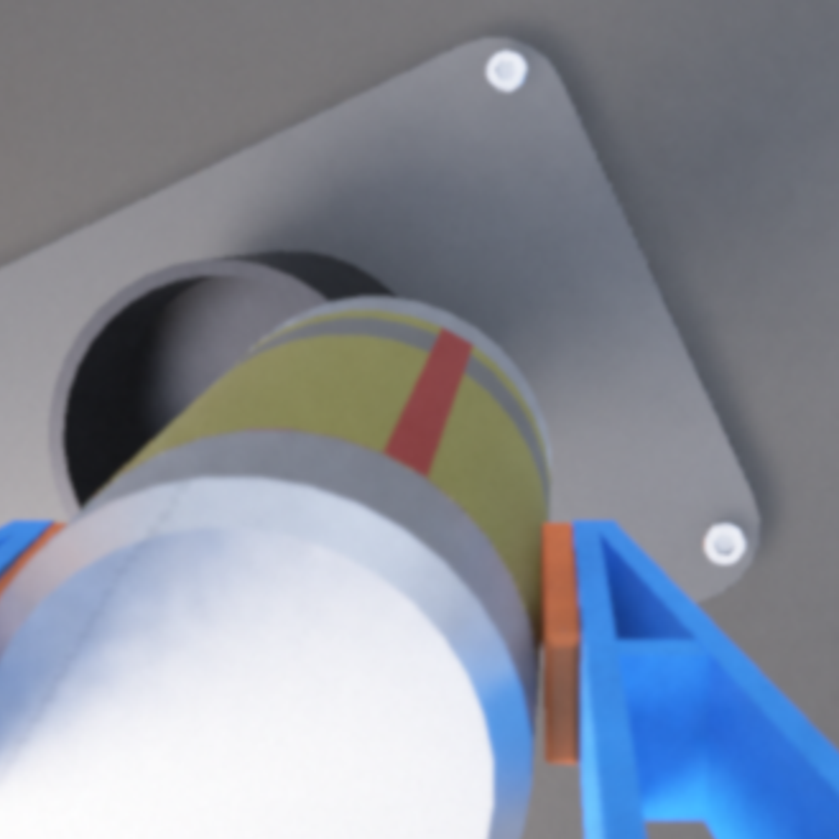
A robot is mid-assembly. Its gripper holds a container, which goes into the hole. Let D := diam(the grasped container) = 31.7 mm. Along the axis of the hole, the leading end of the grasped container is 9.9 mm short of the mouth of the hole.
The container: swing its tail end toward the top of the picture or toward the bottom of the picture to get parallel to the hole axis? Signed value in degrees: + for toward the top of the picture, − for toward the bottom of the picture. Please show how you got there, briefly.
Leading end at (382, 459)
50 mm back along its center line: (236, 770)
If it were straight, that would be at (158, 647)
The difference has a component of 123.2 px toward the bottom of the picture
At about 18.71 px/mm, that's 123.2 / 18.71 = 6.6 mm
Its tail end leans asin(6.6 / 50) = 8° that way, so its leading end points toward the top of the picture
So: 8

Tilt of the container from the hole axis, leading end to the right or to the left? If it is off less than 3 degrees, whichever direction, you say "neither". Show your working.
Leading end at (382, 459)
50 mm back along its center line: (236, 770)
If it were straight, that would be at (158, 647)
The difference has a component of 74.9 px to the right
At about 17.88 px/mm, that's 74.9 / 17.88 = 4.2 mm
Its tail end leans asin(4.2 / 50) = 5° that way, so its leading end points to the left
So: left

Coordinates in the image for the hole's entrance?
(217, 437)

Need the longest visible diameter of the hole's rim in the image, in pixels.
327 px

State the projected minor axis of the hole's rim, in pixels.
310 px

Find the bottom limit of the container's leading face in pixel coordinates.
(384, 601)

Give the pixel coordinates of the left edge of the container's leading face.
(235, 460)

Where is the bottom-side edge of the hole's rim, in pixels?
(216, 601)

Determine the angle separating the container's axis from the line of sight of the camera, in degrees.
21 degrees

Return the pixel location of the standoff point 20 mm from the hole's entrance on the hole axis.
(131, 480)

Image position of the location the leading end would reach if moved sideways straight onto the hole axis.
(178, 457)
